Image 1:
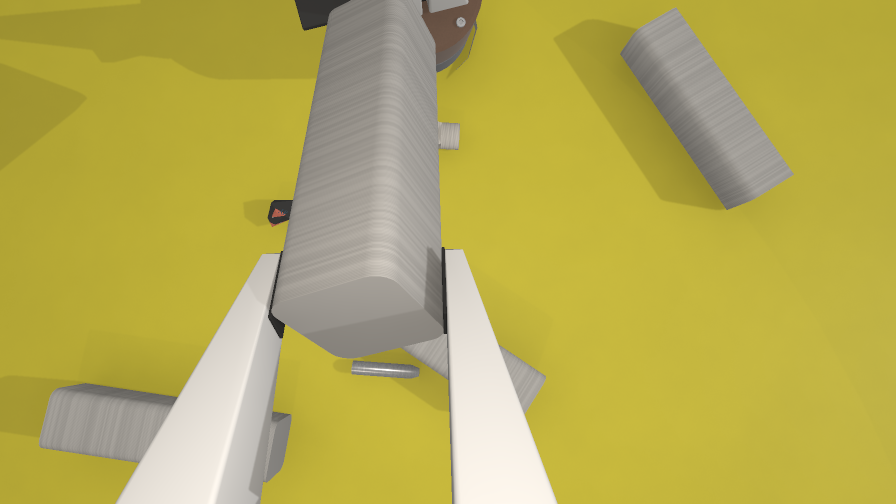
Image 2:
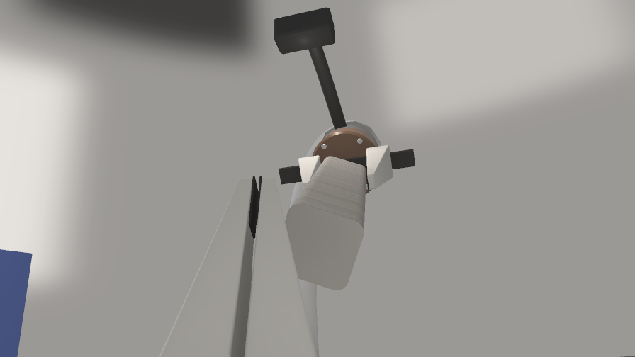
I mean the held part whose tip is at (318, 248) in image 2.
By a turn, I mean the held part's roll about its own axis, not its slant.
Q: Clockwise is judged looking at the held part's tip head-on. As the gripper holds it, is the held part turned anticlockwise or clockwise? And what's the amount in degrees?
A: clockwise, 25°

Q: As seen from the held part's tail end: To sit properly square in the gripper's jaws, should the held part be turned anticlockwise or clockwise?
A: clockwise

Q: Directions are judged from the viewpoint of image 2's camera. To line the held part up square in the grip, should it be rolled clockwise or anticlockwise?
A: anticlockwise
